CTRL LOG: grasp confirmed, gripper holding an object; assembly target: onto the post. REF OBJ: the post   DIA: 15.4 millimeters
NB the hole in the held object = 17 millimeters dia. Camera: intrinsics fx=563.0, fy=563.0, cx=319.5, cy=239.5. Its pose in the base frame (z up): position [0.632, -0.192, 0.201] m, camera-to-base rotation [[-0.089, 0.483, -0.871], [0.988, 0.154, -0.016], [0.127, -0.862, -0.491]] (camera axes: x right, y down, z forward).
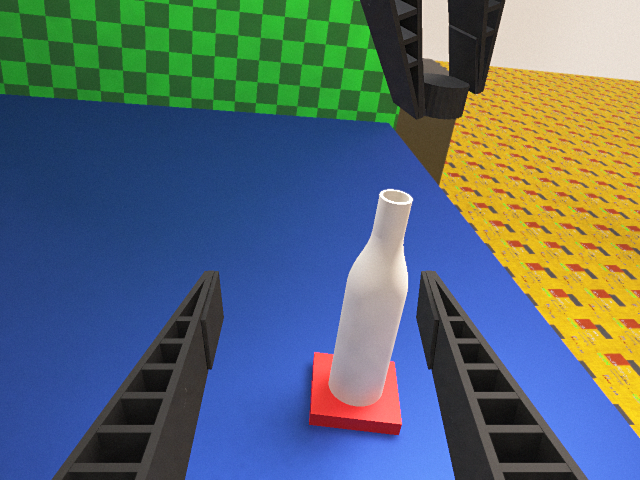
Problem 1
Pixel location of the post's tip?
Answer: (396, 196)
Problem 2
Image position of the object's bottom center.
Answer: (434, 110)
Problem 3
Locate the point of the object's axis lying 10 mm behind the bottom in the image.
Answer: (440, 86)
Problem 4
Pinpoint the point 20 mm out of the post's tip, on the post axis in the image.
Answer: (404, 155)
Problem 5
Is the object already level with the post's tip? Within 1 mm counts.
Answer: No
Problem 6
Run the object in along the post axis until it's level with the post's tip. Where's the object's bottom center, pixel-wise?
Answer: (412, 206)
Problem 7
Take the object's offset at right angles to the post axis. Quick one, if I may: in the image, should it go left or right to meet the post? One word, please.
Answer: left
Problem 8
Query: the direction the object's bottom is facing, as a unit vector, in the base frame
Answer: [0.01, 0.01, -1.00]
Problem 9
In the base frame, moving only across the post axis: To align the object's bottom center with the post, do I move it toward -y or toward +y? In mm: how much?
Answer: 7 mm -y
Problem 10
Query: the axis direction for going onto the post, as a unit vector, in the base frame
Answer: [0.00, 0.00, -1.00]
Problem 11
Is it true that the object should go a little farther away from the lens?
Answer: Yes
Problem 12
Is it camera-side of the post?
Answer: Yes.
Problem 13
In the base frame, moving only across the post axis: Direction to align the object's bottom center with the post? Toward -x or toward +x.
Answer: -x
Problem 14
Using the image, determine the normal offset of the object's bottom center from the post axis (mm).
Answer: 11
